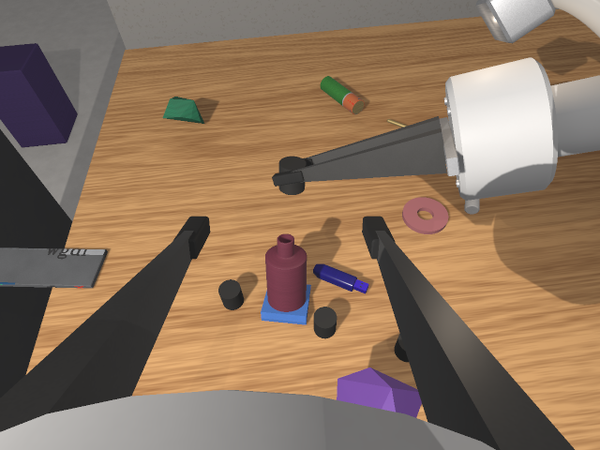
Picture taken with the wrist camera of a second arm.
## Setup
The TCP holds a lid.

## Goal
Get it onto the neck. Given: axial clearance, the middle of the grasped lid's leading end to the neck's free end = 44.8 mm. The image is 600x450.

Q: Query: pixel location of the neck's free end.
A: (285, 238)
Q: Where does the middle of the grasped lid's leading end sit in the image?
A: (291, 187)
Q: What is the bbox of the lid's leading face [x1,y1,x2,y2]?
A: [278, 180, 304, 195]
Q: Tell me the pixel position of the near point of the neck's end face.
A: (285, 243)
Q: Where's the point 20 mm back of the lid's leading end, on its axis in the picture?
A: (292, 164)
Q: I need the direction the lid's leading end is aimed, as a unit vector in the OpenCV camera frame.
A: [-0.04, 0.77, 0.63]
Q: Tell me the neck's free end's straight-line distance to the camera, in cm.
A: 31.9 cm
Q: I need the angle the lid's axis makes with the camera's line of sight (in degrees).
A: 56°
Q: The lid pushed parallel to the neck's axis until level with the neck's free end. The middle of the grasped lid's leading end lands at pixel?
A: (292, 236)
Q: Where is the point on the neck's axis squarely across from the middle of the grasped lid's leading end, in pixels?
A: (284, 189)
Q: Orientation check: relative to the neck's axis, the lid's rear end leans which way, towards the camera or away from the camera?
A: towards
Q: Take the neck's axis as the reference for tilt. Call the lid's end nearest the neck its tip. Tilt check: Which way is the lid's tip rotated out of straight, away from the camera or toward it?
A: The tip is rotated 5° away from the camera.
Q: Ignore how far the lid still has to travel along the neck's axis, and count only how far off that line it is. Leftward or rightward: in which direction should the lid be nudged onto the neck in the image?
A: Leftward
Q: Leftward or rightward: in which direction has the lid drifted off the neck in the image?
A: Rightward
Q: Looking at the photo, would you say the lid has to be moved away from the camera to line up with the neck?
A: No
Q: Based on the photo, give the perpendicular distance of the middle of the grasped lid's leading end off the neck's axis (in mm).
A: 5.8 mm
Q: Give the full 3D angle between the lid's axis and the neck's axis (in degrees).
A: 6°
